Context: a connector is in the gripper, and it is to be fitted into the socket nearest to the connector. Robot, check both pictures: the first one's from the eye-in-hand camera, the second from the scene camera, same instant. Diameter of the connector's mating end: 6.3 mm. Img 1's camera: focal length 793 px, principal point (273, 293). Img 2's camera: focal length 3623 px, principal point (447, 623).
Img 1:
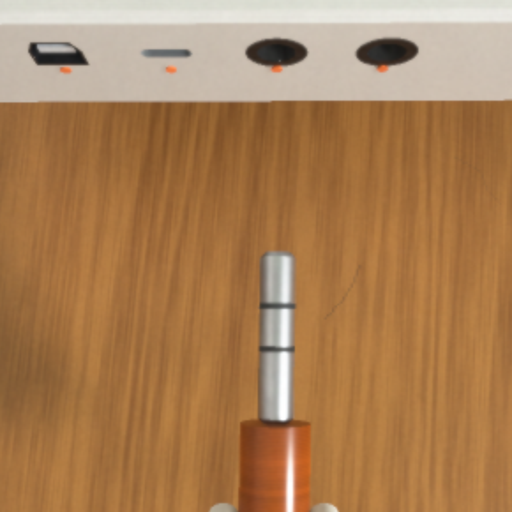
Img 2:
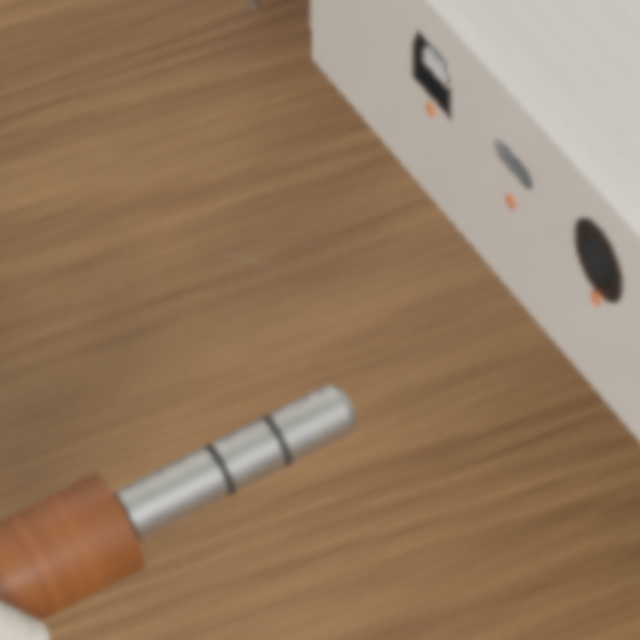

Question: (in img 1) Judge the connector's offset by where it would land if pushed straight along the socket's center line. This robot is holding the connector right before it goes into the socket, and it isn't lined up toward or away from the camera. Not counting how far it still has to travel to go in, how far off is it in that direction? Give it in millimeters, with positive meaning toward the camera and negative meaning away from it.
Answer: -6 mm
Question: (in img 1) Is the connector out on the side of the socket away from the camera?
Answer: Yes
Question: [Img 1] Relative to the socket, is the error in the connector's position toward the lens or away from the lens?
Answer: Away from the lens
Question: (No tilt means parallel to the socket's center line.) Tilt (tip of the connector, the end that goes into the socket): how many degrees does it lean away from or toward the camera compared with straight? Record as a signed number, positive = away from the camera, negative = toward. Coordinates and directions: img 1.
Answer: -7°
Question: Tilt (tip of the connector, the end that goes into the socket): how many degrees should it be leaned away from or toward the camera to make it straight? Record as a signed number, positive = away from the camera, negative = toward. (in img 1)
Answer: 7°
